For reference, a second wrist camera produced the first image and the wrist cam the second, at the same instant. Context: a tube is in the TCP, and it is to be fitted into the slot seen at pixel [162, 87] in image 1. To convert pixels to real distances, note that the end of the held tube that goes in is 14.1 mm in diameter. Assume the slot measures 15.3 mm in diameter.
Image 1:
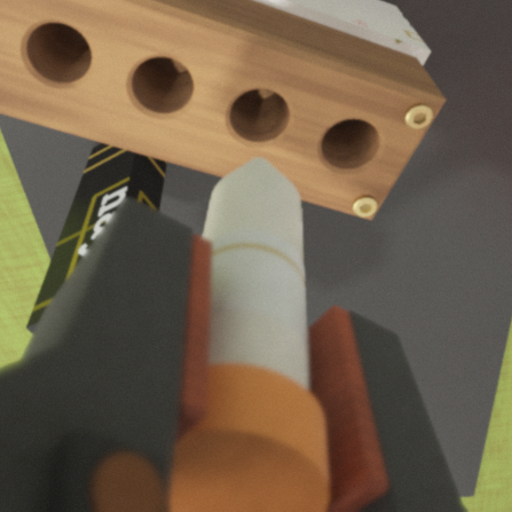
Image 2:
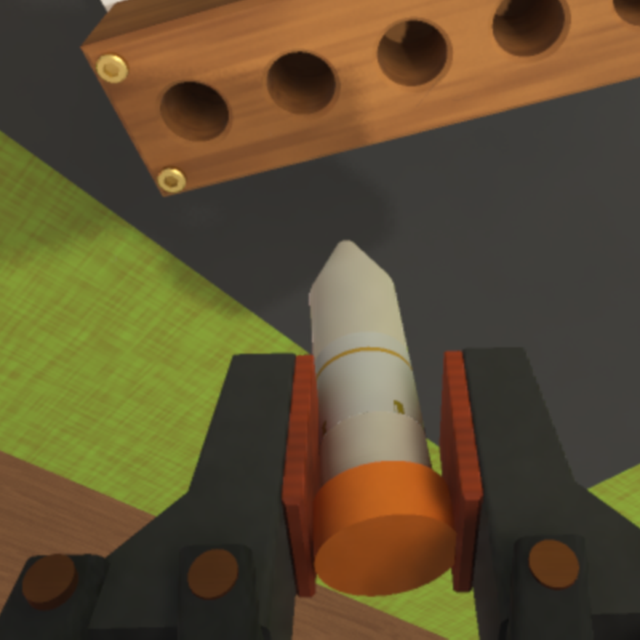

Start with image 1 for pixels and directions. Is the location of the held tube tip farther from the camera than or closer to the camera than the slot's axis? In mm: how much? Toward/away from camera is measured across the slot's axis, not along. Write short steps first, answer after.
Image 1: tip at (259, 166), slot at (162, 87)
Image 2: tip at (345, 248), slot at (412, 56)
Let g be the gap along the axis, d the offset away from image 1's camera, and s the offset to the right in image 1
s ≈ 20.7 mm
In image 1 it looks 9.4 mm out along the axis: 0.44 g + 0.89 d - 0.15 s = 9.4
In image 2 it looks 31.7 mm out along the axis: 0.4 g - 0.85 d + 0.33 s = 31.7
Solving: g = 44.9 mm, d = -8.1 mm
Answer: closer, 8.1 mm

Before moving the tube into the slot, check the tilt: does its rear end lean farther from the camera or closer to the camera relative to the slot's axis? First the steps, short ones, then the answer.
If it were straight, the tube would be seen about 33° from end-on
It's seen about 30° from end-on
Its rear end leans 33 - 30 = 3° closer to the camera, so its tip points farther from the camera
Answer: closer

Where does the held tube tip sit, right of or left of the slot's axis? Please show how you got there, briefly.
Tip at (259, 166), slot at (162, 87)
Gap along the axis ≈ 44.4 mm
Pushed straight in, it lands at (250, 64)
Its miss has a component of 86.1 px right
Scale that way ≈ 4.16 px/mm
Offset = 86.1 / 4.16 = 20.7 mm
Answer: right

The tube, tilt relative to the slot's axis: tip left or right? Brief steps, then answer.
Tip at (259, 166)
50 mm back along its center line: (238, 415)
If it were straight, that would be at (281, 433)
The difference has a component of 46.0 px left
At about 9.87 px/mm, that's 46.0 / 9.87 = 4.7 mm
Its rear end leans asin(4.7 / 50) = 5° that way, so its tip points right
Answer: right
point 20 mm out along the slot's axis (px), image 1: (153, 128)
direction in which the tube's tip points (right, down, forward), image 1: [0.09, -0.50, 0.86]
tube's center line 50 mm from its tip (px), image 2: (380, 497)
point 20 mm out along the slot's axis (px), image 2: (418, 98)
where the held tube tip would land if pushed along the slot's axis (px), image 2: (349, 127)

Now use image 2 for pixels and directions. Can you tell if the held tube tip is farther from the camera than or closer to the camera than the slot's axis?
farther
